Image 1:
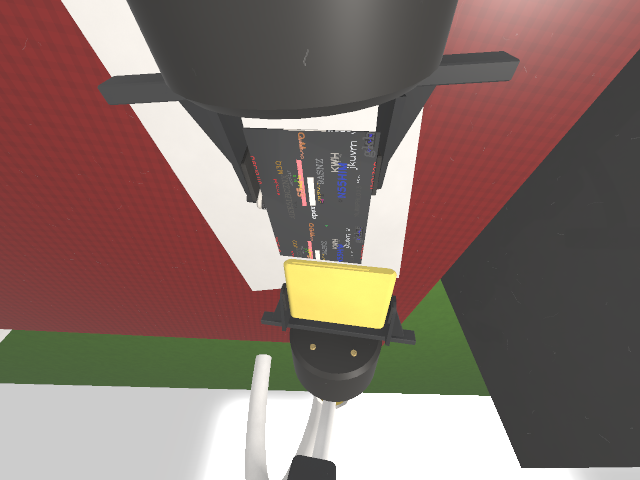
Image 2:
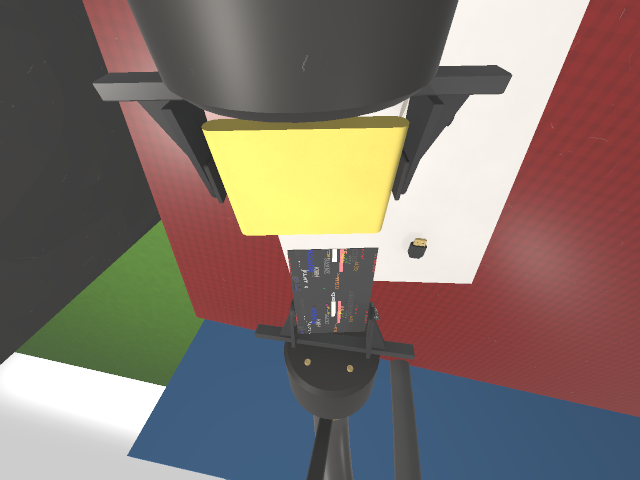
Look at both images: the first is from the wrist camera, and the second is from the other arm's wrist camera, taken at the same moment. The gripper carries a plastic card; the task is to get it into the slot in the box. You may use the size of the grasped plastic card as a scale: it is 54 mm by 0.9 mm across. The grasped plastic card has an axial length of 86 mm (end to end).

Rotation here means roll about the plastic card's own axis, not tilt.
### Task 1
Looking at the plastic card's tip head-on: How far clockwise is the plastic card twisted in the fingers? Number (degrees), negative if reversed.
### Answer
-10

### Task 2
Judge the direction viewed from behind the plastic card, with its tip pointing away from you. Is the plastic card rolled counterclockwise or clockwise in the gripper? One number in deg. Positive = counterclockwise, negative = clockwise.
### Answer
-10

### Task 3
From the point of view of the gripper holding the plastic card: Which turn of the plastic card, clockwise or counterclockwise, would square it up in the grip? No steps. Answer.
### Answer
counterclockwise
